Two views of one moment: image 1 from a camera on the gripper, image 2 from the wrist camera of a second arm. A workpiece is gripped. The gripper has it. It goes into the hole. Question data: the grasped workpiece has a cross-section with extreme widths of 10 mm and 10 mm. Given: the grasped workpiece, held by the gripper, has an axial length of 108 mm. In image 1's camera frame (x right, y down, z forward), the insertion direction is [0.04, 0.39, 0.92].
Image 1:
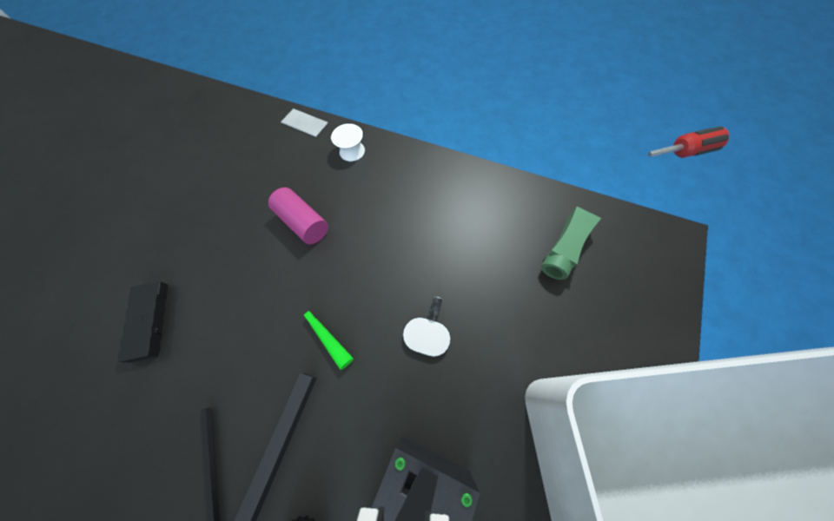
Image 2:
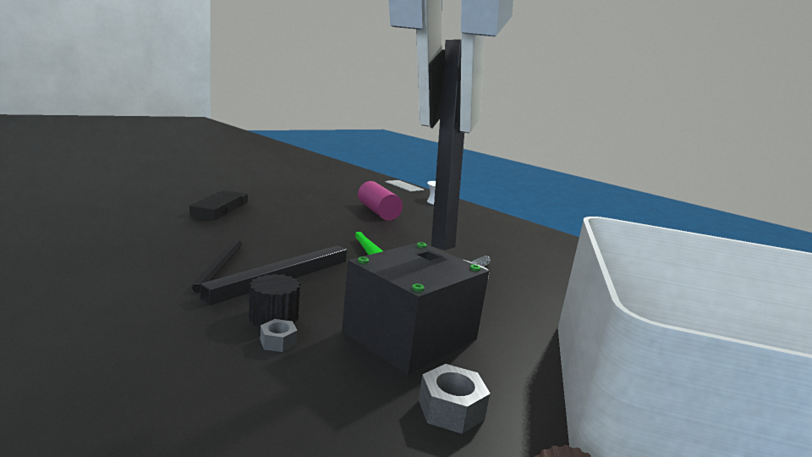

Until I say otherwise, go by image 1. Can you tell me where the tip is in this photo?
[426, 482]
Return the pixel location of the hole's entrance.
[414, 487]
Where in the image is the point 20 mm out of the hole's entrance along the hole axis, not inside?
[412, 500]
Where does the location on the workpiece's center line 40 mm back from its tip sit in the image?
[417, 508]
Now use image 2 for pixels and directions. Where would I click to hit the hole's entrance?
[428, 254]
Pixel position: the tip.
[443, 246]
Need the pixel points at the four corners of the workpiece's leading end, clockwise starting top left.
[430, 246], [441, 243], [455, 247], [444, 250]
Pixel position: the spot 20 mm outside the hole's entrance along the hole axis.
[433, 220]
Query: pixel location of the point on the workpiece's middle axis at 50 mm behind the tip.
[450, 156]
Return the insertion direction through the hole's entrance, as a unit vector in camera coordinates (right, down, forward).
[-0.12, 0.94, 0.31]
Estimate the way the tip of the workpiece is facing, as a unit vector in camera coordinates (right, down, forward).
[-0.05, 0.97, 0.25]
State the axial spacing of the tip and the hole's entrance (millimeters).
5.4 mm
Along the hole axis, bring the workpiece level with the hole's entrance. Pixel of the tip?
[441, 255]
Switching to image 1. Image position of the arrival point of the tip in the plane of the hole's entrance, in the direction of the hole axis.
[426, 478]
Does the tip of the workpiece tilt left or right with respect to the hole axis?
right
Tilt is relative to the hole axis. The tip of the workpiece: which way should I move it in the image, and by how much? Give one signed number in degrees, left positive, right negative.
5°
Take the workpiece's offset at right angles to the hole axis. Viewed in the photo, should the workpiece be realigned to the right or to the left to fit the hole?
Left
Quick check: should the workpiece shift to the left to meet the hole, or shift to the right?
It should shift to the left.
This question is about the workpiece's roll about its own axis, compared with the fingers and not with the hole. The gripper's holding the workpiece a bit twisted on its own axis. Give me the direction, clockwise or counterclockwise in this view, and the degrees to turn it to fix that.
Counterclockwise, 19°
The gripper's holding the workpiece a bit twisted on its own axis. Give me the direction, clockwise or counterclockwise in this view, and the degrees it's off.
Clockwise, 19°
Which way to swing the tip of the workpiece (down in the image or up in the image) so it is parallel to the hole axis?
up
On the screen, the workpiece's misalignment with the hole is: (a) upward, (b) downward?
(a) upward
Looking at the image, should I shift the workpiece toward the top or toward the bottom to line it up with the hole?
Shift it toward the bottom of the image.
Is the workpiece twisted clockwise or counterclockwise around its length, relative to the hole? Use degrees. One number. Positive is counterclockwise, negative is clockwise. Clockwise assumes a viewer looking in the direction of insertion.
1
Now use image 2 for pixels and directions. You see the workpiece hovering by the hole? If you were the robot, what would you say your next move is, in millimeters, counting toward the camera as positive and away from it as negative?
+2.0 mm
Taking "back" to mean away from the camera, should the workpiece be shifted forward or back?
forward
